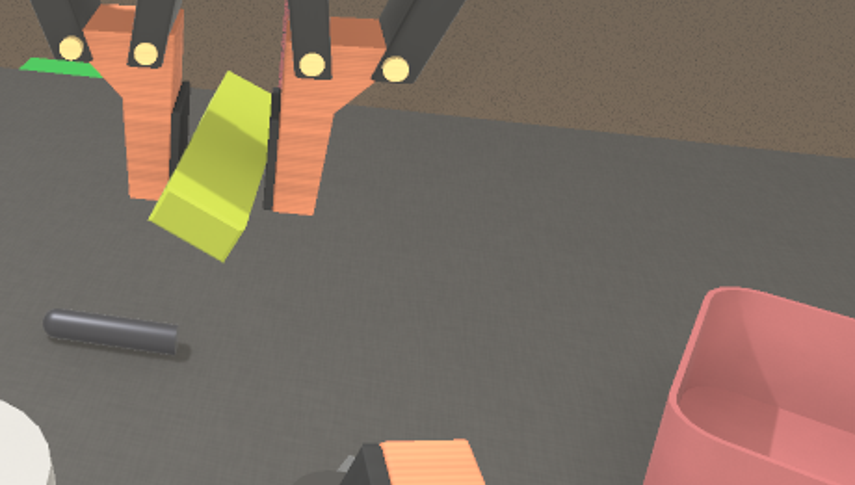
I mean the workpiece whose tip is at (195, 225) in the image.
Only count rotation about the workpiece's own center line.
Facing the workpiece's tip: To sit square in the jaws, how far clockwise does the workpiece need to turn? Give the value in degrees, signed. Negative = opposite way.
-24.5
